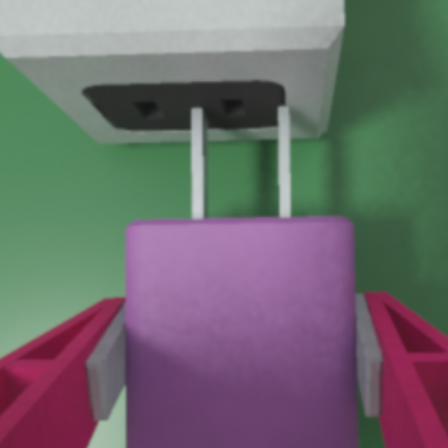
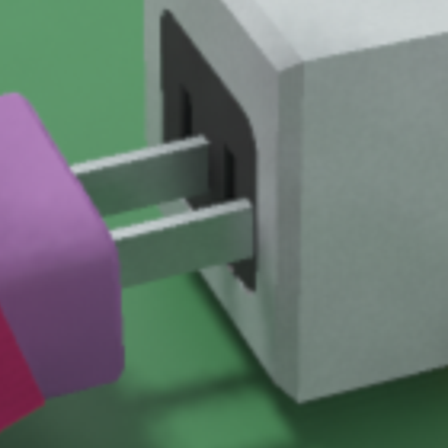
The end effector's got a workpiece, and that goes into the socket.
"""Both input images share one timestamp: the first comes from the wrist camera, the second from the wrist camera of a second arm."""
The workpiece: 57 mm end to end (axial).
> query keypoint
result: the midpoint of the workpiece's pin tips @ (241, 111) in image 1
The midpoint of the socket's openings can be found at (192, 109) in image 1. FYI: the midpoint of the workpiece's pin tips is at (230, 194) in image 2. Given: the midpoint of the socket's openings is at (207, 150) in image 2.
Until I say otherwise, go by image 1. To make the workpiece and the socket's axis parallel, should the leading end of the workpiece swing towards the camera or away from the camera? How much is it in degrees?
away, 1°
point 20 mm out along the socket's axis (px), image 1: (193, 241)
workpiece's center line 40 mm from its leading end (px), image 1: (244, 379)
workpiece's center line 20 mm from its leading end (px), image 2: (47, 238)
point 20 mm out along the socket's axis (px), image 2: (26, 189)
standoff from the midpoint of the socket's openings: 0 mm
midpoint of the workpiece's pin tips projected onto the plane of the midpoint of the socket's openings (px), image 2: (232, 194)
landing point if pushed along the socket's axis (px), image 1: (241, 110)

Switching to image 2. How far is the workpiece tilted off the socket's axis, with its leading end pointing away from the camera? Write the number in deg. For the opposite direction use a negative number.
-1
